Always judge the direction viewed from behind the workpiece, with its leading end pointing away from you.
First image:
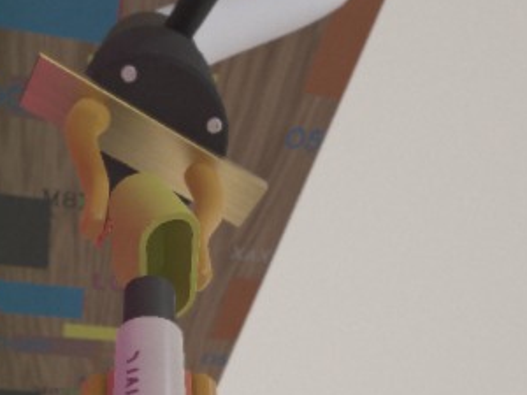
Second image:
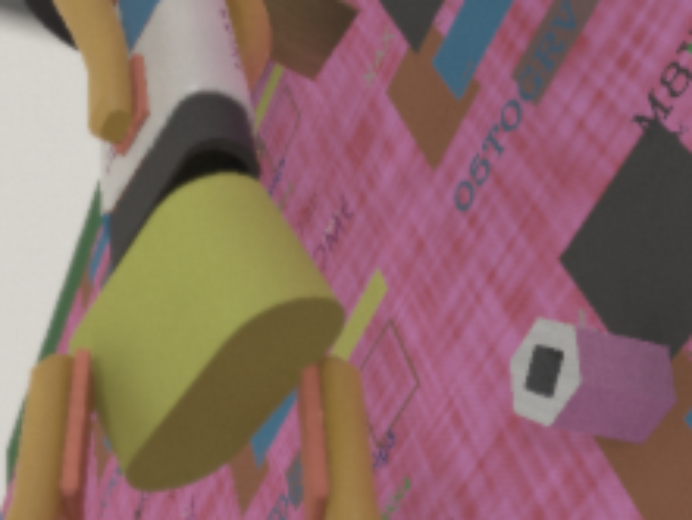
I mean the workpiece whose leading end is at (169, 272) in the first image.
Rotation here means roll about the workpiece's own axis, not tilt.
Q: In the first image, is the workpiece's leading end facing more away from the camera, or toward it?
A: Toward
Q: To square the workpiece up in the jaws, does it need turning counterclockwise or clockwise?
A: Counterclockwise
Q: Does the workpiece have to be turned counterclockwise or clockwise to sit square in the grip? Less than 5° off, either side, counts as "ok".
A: Counterclockwise
